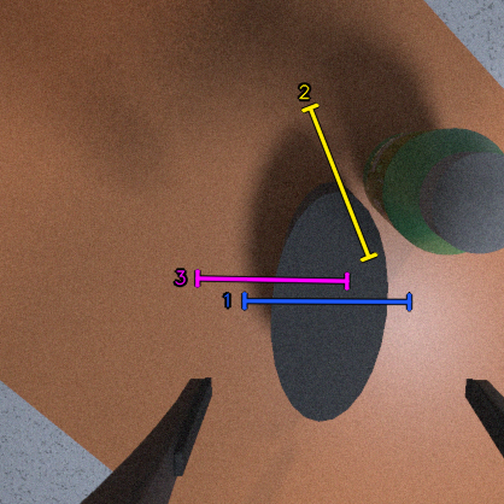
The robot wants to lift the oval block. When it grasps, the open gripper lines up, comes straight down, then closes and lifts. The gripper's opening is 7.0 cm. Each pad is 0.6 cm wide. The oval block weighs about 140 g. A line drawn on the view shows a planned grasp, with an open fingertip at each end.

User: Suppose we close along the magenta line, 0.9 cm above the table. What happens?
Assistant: A finger hits the oval block on the way in.
